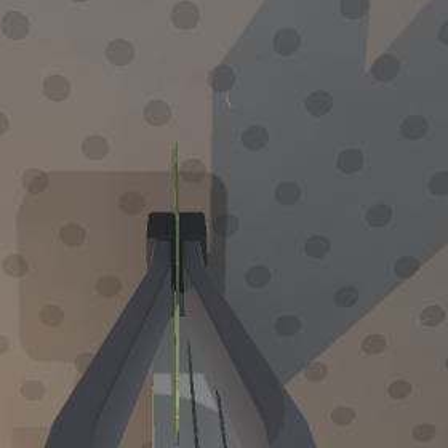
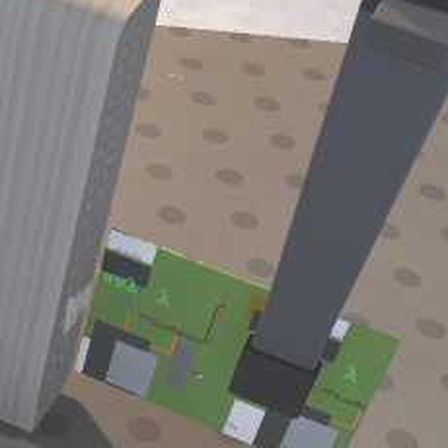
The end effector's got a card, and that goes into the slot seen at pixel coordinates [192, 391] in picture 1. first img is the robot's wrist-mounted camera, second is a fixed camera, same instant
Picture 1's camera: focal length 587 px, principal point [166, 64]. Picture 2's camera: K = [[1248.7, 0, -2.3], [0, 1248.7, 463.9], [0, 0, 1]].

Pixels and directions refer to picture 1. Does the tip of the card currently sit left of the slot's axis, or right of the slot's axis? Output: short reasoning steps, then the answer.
Tip at [177, 383], slot at [192, 391]
Gap along the axis ≈ 3.6 mm
Pushed straight in, it lands at [177, 390]
Its miss has a component of 15.2 px left
Scale that way ≈ 2.65 px/mm
Offset = 15.2 / 2.65 = 5.7 mm
So: left
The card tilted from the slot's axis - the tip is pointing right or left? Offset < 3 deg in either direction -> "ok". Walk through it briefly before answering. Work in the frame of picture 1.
Tip at [177, 383]
50 mm back along its center line: [176, 266]
If it were straight, that would be at [175, 266]
The difference has a component of 0.9 px right
At about 2.82 px/mm, that's 0.9 / 2.82 = 0.3 mm
Its rear end leans asin(0.3 / 50) = 0° that way
So: ok
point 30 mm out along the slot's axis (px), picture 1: [192, 323]
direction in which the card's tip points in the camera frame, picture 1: [0.01, 0.97, 0.26]
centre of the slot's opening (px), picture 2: [74, 307]
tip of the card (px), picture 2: [92, 302]
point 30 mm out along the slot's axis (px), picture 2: [167, 344]
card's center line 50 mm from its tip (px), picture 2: [247, 365]
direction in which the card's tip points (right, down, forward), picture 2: [-0.90, -0.40, 0.20]
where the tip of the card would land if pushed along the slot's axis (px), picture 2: [81, 297]
